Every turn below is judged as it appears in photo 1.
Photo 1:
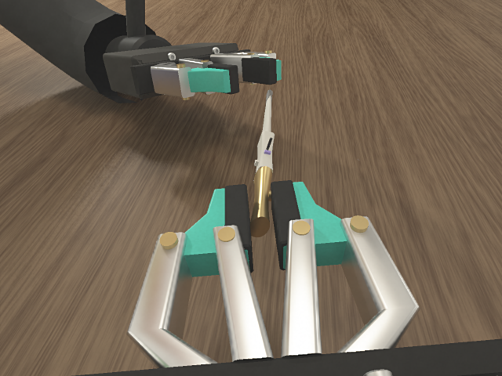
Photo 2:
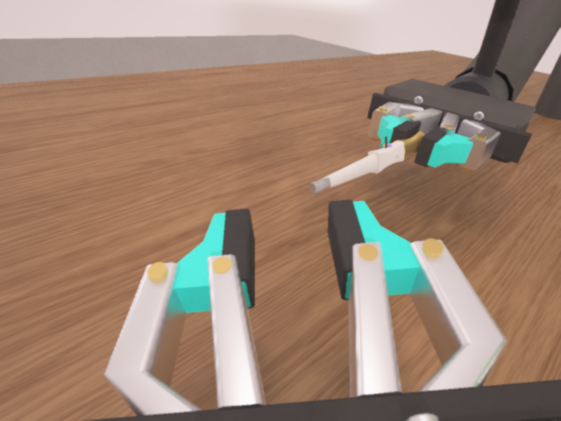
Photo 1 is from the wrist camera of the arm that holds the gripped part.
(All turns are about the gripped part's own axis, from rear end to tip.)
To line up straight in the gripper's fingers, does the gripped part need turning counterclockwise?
yes

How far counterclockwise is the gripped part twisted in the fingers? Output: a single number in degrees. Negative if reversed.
-18
